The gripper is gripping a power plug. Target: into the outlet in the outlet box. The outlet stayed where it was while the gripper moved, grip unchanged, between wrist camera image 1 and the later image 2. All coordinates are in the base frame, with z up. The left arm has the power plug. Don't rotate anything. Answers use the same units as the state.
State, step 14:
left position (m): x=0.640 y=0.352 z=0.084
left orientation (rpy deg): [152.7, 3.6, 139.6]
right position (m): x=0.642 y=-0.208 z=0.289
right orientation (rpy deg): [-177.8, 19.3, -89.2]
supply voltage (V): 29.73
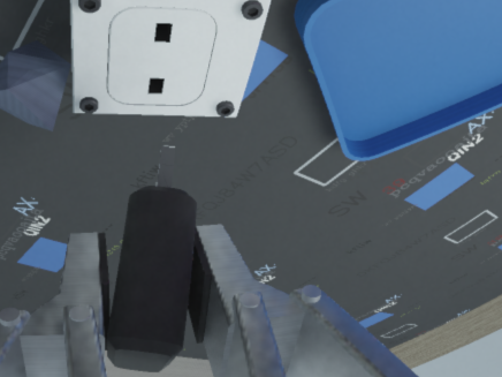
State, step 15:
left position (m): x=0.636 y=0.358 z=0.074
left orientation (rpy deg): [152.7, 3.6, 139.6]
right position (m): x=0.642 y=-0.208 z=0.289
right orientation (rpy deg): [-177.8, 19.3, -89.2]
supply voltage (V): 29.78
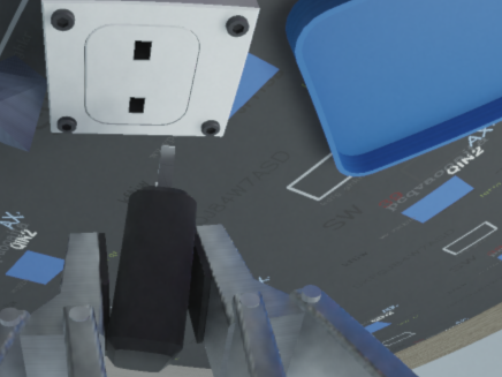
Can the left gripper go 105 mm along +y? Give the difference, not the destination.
x=0.000 y=0.105 z=0.000

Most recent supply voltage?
29.78 V
